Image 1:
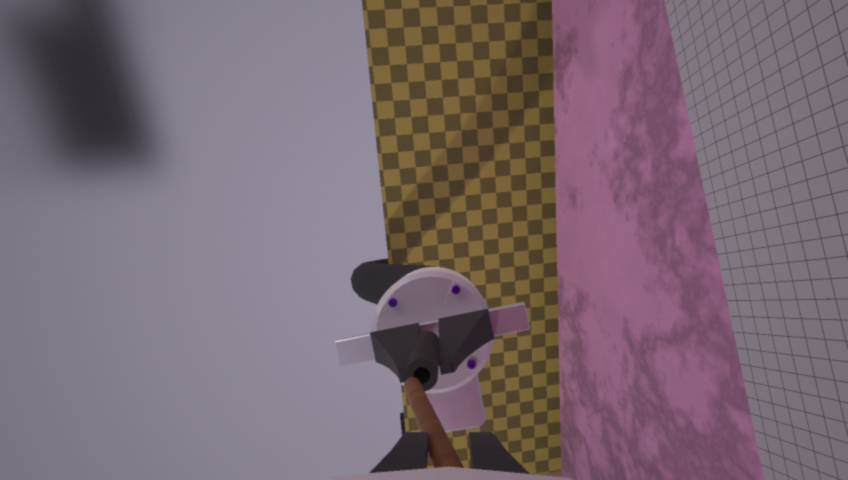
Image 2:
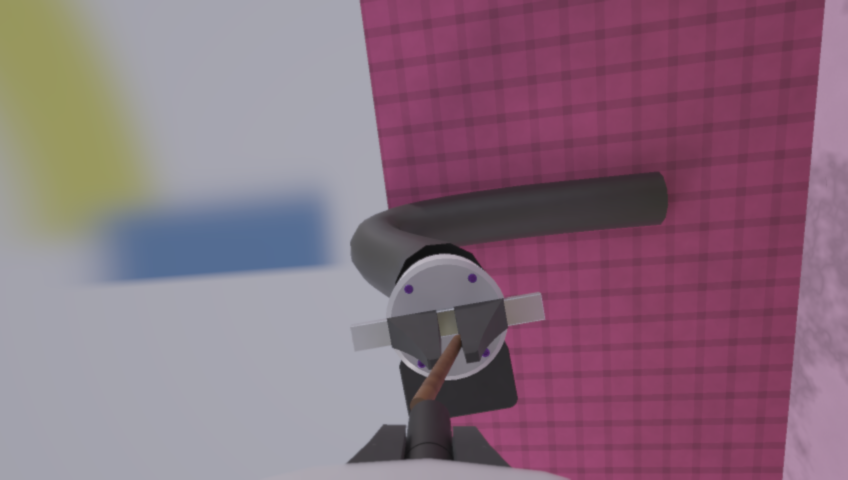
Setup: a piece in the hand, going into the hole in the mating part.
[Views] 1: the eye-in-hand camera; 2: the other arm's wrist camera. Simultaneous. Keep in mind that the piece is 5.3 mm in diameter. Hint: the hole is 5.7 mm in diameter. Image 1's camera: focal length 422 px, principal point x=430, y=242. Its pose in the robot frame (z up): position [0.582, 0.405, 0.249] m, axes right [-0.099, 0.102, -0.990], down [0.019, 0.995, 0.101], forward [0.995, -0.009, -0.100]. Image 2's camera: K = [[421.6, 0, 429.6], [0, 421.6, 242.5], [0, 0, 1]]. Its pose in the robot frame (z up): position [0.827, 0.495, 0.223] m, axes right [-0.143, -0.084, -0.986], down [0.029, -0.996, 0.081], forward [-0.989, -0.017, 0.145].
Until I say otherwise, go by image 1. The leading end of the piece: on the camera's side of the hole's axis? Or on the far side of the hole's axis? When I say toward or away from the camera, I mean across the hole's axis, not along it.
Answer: far side

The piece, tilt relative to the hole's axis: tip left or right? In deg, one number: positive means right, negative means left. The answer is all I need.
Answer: -12

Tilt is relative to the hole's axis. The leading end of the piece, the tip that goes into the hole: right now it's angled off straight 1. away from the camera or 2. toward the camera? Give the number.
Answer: 1
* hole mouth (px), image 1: x=421, y=375
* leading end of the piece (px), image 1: x=412, y=385
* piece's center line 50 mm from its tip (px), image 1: x=447, y=464
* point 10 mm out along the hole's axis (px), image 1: x=420, y=385
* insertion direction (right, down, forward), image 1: [0.04, 0.01, 1.00]
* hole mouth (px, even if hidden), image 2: x=429, y=420
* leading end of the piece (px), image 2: x=419, y=406
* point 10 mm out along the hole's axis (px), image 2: x=429, y=404
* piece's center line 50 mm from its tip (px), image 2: x=451, y=352
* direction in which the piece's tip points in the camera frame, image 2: [-0.22, 0.04, -0.97]
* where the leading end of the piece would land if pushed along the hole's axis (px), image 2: x=418, y=417
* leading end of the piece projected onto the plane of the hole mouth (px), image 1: x=413, y=378

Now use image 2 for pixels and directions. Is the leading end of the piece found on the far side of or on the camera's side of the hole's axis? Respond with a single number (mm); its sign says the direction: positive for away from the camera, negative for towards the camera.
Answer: -0.5
